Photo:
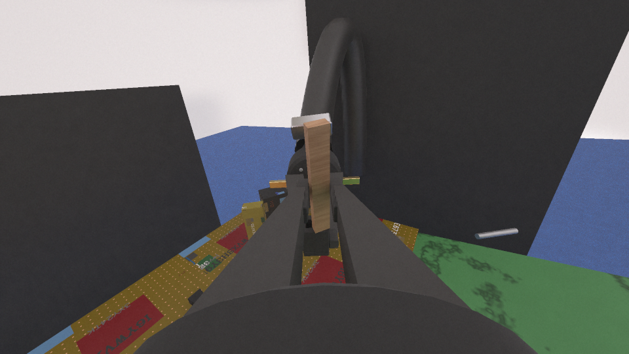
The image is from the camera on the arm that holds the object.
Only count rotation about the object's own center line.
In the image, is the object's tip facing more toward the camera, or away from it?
away
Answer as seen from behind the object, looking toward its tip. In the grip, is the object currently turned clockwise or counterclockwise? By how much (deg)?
counterclockwise, 21 degrees
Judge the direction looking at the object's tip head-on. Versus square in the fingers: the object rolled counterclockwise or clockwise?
clockwise
